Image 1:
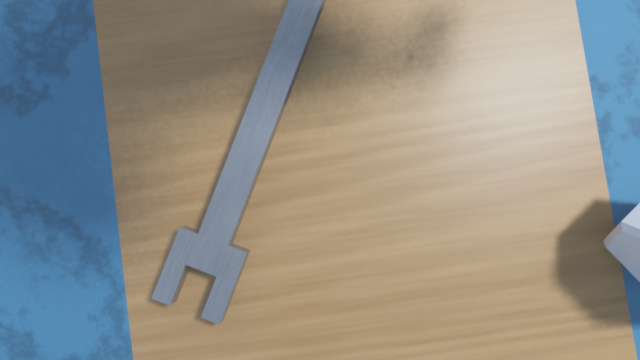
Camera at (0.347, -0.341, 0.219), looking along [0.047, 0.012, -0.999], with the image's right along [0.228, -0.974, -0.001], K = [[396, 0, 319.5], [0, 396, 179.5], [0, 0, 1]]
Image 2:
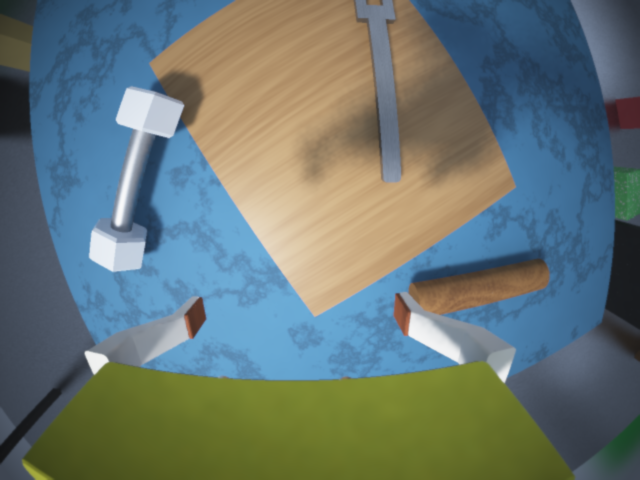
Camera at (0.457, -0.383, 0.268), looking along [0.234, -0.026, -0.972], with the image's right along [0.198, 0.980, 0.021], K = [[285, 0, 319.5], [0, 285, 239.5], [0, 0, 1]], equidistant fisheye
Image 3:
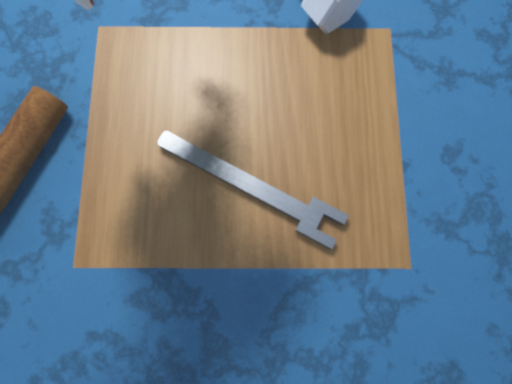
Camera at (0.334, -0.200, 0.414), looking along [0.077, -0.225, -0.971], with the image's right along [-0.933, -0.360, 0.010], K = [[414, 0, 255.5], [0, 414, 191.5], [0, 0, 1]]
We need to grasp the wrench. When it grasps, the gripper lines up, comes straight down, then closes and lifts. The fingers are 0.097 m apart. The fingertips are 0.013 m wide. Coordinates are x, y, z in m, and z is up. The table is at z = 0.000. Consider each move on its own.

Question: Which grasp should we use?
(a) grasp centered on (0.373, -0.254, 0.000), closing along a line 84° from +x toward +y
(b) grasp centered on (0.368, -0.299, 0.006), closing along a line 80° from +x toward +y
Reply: (b)

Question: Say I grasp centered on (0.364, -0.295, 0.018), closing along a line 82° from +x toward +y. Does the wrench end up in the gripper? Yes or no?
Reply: No

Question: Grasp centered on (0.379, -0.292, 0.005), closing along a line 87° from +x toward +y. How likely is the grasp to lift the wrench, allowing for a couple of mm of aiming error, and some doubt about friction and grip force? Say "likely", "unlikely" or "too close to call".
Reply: likely

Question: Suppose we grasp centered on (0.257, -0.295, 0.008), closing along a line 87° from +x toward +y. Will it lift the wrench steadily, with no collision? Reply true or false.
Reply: false

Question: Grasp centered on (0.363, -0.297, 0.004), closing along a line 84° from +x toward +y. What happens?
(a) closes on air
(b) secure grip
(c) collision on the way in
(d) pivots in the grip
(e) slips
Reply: b

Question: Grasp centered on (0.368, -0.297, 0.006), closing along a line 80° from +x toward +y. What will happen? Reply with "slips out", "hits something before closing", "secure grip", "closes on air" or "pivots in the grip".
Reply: secure grip

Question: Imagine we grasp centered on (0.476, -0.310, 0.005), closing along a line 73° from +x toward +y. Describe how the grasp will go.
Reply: It swings in the fingers, since they grip too far from its center of mass.

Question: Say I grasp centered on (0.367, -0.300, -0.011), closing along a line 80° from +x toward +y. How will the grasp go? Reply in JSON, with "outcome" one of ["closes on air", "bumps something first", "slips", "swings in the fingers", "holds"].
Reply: {"outcome": "bumps something first"}

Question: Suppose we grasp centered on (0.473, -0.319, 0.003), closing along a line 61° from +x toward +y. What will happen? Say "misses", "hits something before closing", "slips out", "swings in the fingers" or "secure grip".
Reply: swings in the fingers
